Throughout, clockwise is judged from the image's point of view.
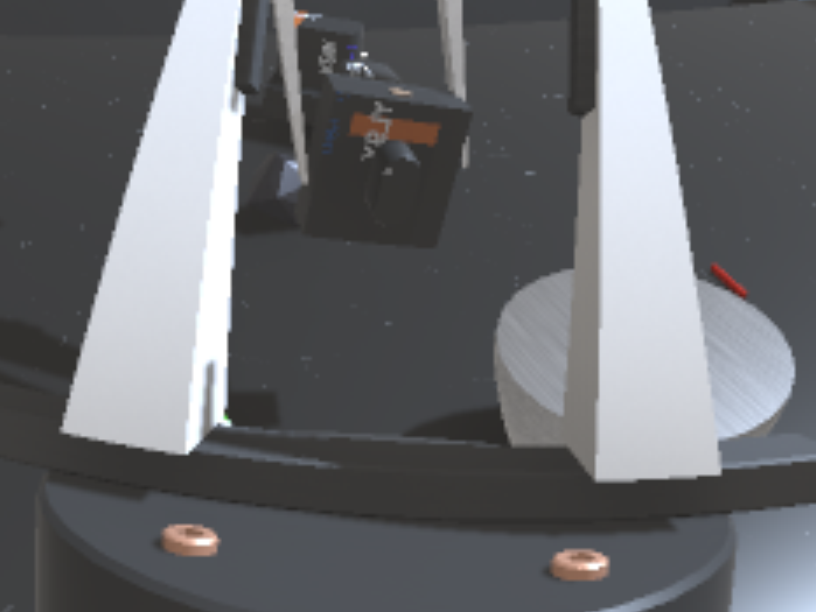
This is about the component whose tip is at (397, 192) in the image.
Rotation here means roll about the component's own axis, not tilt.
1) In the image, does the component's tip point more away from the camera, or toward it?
toward
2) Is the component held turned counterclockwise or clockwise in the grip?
clockwise
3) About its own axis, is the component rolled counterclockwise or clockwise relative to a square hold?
clockwise
